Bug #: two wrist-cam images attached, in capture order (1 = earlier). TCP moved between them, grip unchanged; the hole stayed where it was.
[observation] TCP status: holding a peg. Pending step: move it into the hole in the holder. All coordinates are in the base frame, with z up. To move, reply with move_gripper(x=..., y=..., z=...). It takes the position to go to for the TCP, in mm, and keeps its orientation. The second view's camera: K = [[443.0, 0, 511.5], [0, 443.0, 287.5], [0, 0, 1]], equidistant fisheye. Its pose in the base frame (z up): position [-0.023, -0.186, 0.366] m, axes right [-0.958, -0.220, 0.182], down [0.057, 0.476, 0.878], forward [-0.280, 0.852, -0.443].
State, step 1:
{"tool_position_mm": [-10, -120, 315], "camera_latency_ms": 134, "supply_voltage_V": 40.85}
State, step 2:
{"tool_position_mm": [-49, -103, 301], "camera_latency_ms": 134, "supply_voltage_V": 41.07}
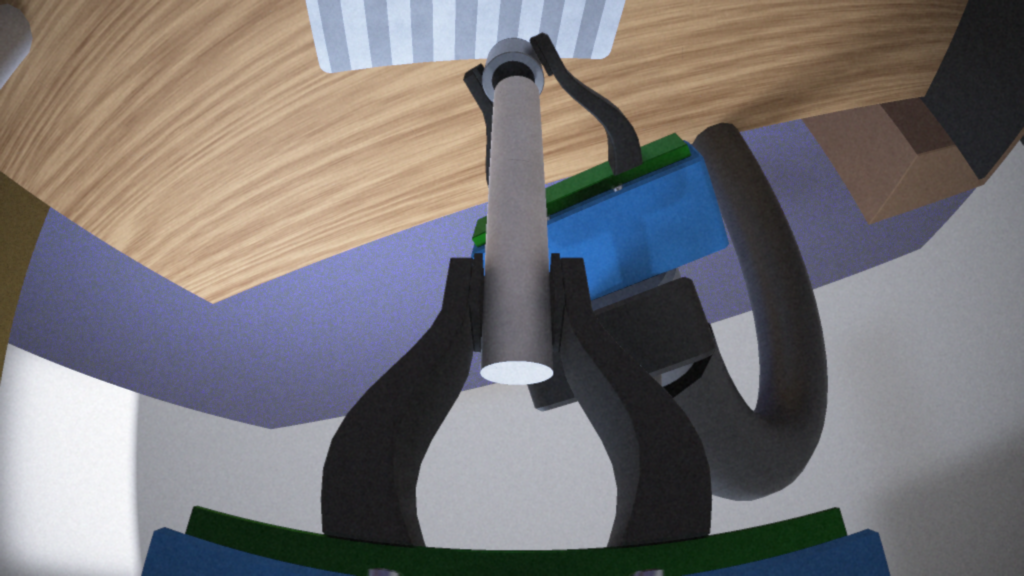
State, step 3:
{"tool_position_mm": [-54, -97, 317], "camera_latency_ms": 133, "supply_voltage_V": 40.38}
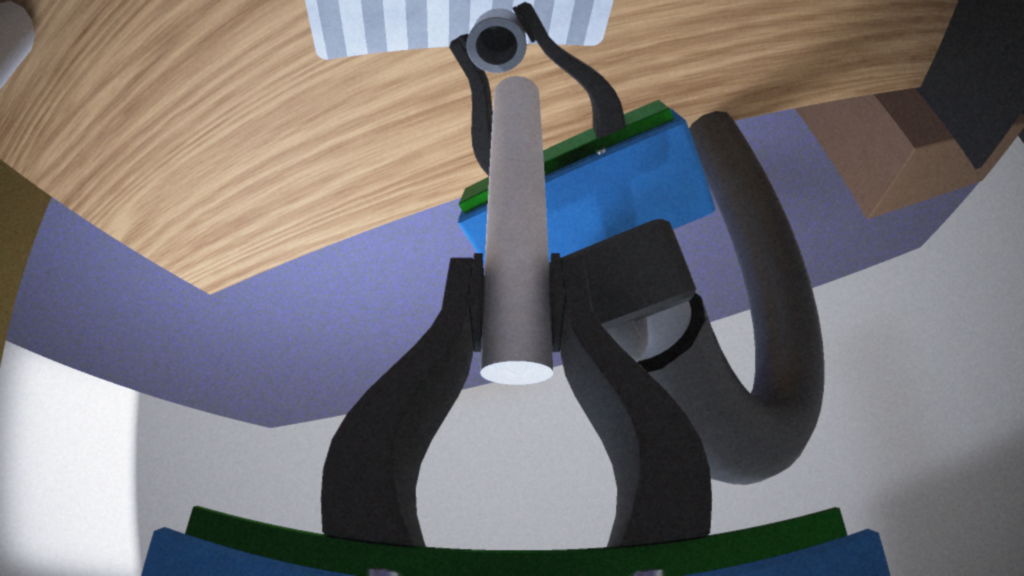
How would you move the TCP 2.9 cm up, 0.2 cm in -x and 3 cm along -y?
move_gripper(x=-56, y=-127, z=346)
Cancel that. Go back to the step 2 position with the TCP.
move_gripper(x=-49, y=-103, z=301)
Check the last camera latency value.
133 ms
